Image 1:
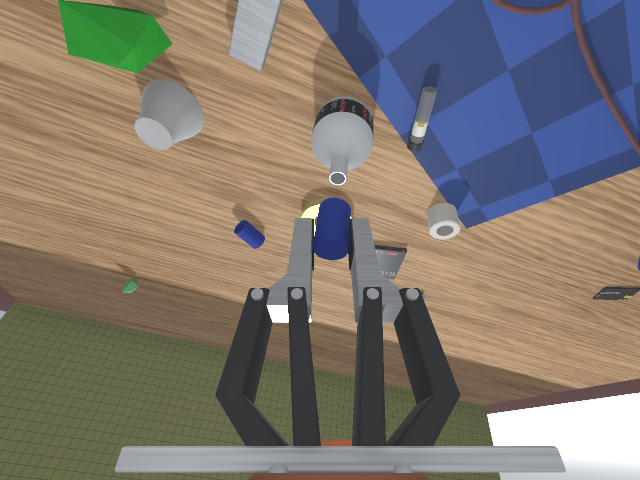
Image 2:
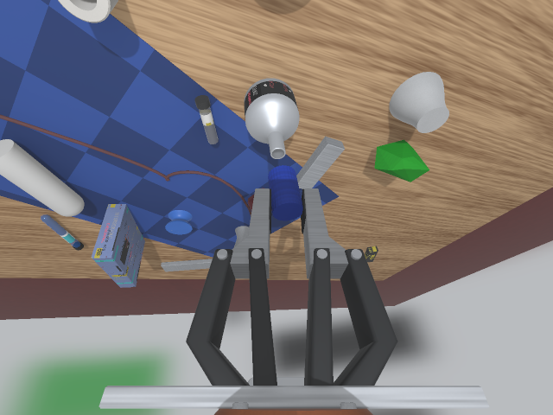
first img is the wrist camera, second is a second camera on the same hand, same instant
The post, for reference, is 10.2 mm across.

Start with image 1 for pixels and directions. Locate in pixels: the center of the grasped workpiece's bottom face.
(335, 209)
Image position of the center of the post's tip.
(337, 178)
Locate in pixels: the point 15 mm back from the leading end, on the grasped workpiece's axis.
(332, 230)
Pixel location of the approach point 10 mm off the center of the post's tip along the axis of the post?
(336, 190)
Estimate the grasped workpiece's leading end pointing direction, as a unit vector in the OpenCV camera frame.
[0.11, -0.79, 0.61]
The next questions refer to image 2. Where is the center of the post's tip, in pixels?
(278, 153)
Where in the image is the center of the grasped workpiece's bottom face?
(281, 175)
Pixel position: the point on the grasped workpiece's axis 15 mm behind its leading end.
(285, 194)
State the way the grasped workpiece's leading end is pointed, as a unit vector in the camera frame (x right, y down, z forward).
[-0.11, -0.80, 0.58]
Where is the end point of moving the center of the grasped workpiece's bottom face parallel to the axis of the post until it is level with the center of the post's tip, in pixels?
(277, 150)
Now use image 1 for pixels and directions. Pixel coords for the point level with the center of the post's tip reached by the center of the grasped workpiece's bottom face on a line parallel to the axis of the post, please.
(338, 182)
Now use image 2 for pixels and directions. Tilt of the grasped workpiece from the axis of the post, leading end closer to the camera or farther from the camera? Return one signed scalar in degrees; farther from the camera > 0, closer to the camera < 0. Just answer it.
1
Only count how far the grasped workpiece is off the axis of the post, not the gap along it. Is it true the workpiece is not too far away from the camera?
Yes
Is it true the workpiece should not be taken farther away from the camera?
No
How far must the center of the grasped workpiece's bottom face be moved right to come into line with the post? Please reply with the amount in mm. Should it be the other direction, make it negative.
0
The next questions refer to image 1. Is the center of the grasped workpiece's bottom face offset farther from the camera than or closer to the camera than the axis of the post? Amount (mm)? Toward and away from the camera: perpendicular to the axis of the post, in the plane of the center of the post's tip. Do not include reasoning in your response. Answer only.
3 mm farther
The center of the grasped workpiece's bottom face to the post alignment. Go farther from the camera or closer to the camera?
Closer
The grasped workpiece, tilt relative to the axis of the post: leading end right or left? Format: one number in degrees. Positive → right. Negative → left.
0
